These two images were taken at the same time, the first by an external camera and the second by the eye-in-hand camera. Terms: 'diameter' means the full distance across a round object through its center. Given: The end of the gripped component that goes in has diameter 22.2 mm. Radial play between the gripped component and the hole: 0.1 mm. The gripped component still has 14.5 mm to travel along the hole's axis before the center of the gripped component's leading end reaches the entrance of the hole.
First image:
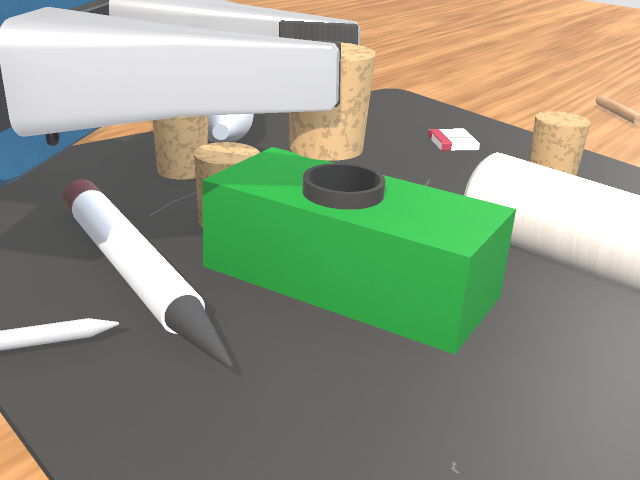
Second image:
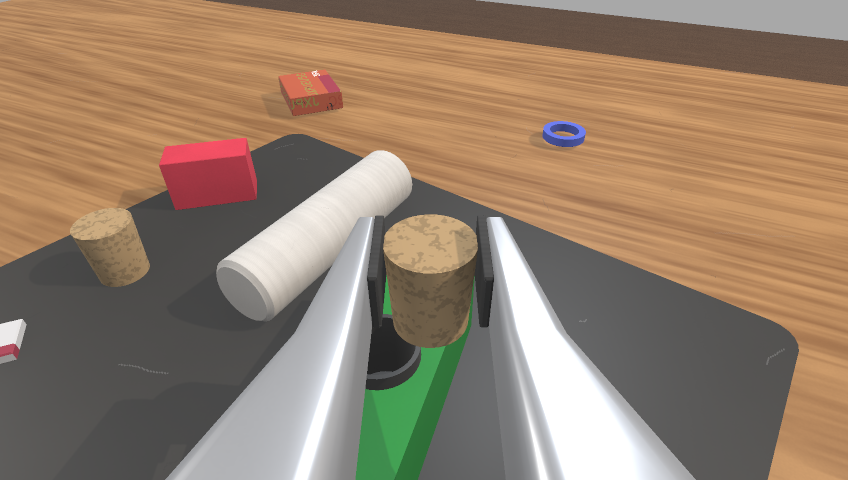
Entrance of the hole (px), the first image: [344, 177]
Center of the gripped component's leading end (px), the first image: [326, 147]
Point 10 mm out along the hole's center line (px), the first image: [346, 146]
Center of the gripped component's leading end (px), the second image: [430, 318]
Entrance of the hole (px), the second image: [378, 344]
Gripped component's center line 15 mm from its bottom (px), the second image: [430, 278]
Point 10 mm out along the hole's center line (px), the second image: [376, 321]
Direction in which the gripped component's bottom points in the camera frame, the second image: [0.00, 0.79, 0.62]
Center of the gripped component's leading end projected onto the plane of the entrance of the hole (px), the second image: [430, 352]
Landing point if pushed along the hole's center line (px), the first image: [323, 194]
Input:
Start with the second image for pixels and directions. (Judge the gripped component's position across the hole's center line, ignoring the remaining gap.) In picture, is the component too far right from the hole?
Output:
Yes
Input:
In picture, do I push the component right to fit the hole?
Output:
No
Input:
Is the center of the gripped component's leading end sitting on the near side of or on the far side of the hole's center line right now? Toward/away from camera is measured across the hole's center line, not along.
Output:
Near side
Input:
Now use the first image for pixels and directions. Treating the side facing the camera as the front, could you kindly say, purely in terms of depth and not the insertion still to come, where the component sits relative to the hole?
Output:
In front of it
